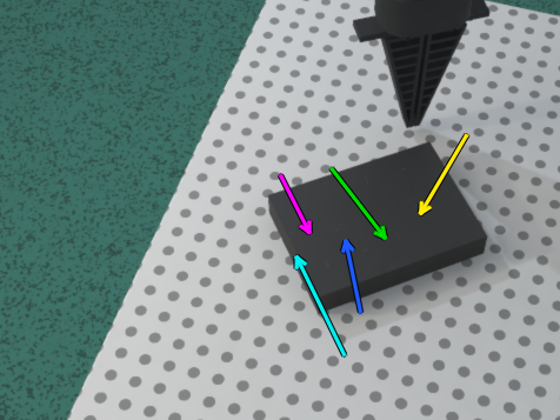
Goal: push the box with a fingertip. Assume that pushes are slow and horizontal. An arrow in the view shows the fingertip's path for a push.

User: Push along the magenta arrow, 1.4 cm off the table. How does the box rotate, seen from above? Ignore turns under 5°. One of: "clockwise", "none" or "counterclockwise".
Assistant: counterclockwise
